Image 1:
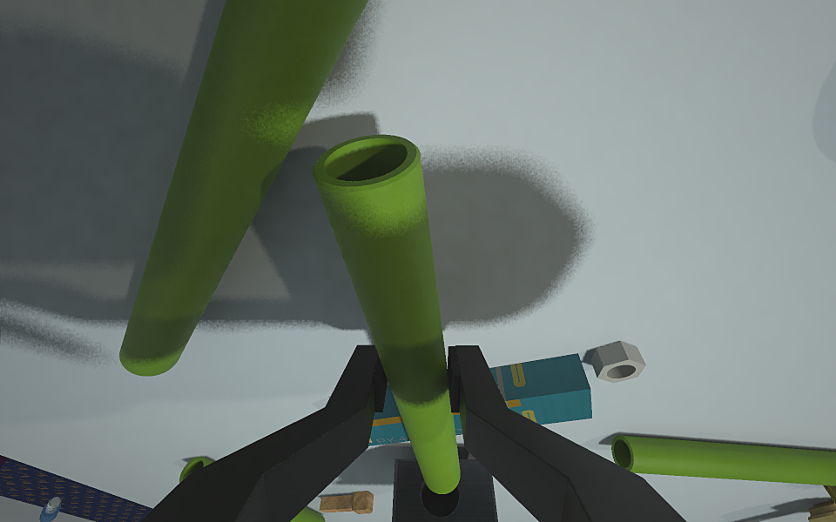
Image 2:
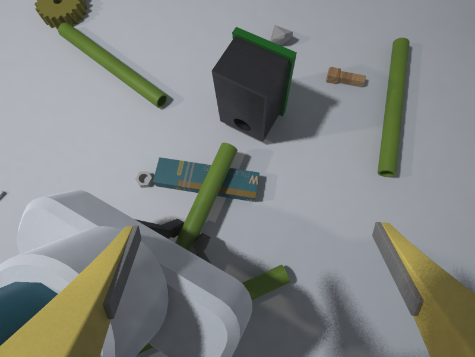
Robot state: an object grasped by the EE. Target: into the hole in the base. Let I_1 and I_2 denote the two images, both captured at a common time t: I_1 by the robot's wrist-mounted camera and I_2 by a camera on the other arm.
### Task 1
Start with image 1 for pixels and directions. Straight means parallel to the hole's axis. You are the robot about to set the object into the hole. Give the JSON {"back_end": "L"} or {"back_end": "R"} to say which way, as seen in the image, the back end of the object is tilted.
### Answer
{"back_end": "L"}

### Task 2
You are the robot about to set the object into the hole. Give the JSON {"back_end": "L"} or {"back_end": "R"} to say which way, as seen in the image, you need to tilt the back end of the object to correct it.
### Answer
{"back_end": "R"}

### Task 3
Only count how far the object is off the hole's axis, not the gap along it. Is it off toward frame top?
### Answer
Yes

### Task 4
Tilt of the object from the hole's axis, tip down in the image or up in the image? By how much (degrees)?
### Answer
0.0°
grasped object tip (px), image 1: (441, 472)
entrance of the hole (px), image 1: (440, 494)
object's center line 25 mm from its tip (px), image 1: (436, 450)
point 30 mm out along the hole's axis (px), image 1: (442, 472)
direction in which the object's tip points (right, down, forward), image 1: [0.12, 0.71, 0.69]
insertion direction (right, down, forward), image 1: [0.01, 0.72, 0.70]
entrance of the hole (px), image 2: (242, 125)
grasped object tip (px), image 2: (229, 147)
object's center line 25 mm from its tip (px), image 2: (217, 173)
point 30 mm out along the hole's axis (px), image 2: (224, 153)
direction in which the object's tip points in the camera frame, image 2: [0.39, -0.88, 0.29]
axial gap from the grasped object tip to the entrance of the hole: 2.2 cm
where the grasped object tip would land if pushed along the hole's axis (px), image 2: (242, 126)
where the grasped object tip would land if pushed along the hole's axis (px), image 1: (439, 488)
